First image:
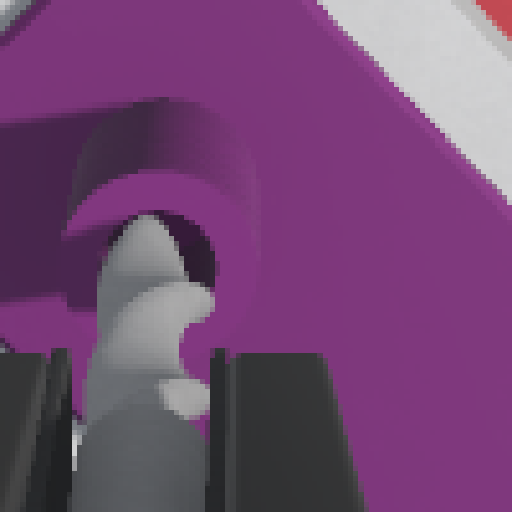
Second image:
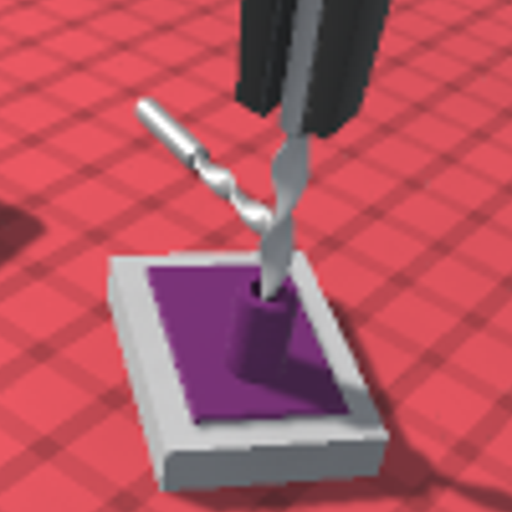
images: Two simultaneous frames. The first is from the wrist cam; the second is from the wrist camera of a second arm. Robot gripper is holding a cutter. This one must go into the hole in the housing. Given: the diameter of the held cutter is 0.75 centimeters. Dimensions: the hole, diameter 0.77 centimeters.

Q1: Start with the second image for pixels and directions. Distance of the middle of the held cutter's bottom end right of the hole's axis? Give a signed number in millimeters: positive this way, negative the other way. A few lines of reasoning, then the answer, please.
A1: Leading end at (268, 289), hole at (268, 290)
Gap along the axis ≈ 0.2 mm
Pushed straight in, it lands at (268, 290)
Its miss has a component of 0.0 px left
Scale that way ≈ 4.91 px/mm
Offset = 0.0 / 4.91 = 0.0 mm
Final answer: 0.0
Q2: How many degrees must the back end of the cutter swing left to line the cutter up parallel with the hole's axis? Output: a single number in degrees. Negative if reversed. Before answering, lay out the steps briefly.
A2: Leading end at (268, 289)
50 mm back along its center line: (307, 71)
If it were straight, that would be at (309, 71)
The difference has a component of 2.0 px left
At about 5.49 px/mm, that's 2.0 / 5.49 = 0.4 mm
Its back end leans asin(0.4 / 50) = 0° that way
Final answer: 0
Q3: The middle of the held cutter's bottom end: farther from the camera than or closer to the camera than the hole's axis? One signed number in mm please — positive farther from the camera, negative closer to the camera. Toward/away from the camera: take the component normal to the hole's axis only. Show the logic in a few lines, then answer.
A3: The second image: leading end at (268, 289), hole at (268, 290)
The first image: leading end at (157, 267), hole at (157, 267)
Let g be the gap along the axis, d the offset away from the second image's camera, and s the offset to the right in the second image
s ≈ 0.0 mm
In the second image it looks 0.1 mm out along the axis: 0.81 g + 0.59 d = 0.1
In the first image it looks 0.0 mm out along the axis: 0.29 g + 0.85 d + 0.44 s = 0.0
Solving: g = 0.2 mm, d = -0.1 mm
Final answer: -0.1
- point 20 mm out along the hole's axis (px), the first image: (148, 363)
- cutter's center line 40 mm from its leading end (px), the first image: (141, 479)
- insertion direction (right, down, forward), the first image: [0.00, -0.31, 0.95]
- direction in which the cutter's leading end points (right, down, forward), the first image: [-0.01, -0.31, 0.95]
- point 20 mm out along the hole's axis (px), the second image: (284, 208)
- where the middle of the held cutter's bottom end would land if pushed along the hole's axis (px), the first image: (157, 267)
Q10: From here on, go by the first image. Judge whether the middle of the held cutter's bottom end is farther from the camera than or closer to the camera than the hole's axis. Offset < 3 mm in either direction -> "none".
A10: none
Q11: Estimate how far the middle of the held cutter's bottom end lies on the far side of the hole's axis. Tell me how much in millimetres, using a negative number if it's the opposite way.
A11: 0.0
